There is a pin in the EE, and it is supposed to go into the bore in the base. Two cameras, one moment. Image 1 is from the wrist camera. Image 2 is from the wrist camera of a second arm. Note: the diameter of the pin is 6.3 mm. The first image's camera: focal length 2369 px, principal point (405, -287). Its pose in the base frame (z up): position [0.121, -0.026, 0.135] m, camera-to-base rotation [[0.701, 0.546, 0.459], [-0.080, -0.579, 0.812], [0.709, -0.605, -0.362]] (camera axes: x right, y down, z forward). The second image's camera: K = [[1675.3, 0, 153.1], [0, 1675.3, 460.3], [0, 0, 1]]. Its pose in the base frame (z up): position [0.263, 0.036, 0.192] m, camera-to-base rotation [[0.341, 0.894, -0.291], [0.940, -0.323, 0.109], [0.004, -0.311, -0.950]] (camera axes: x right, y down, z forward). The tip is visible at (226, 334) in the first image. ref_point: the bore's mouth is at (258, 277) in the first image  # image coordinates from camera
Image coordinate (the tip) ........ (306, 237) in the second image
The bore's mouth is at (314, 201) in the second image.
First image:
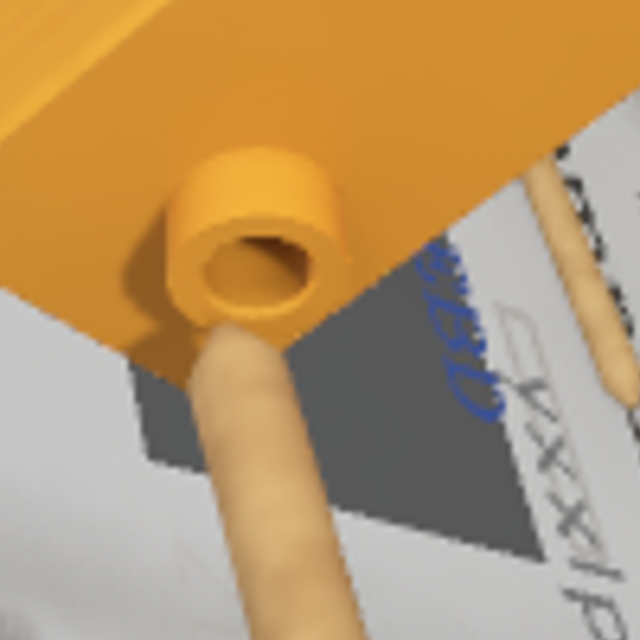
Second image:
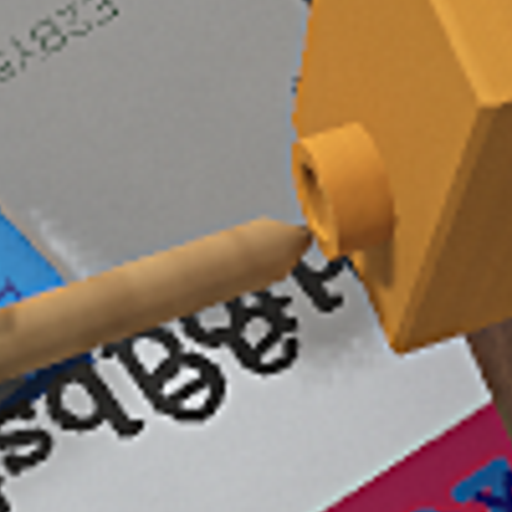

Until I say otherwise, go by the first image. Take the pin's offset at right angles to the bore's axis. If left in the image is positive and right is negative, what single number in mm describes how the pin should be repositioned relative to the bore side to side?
-2.1 mm
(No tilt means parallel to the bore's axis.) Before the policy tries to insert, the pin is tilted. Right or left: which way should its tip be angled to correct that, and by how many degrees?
Right, 10 degrees
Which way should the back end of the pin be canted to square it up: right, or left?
It should be canted left.
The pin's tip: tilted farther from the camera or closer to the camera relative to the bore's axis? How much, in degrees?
4 degrees farther
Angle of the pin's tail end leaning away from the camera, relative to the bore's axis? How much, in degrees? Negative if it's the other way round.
-4
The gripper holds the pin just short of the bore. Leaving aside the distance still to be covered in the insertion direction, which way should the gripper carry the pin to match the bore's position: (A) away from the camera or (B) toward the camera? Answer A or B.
B
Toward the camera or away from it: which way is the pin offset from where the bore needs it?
Away
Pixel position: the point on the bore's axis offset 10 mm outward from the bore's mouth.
(263, 407)
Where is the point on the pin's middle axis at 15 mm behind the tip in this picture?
(277, 521)
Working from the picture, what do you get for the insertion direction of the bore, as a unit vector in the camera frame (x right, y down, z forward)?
[-0.08, -0.58, 0.81]
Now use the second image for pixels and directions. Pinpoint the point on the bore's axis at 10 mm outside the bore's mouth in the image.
(212, 234)
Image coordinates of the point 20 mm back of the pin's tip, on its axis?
(116, 304)
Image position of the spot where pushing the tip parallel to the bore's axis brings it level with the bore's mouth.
(314, 234)
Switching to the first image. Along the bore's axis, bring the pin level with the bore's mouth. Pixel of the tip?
(225, 323)
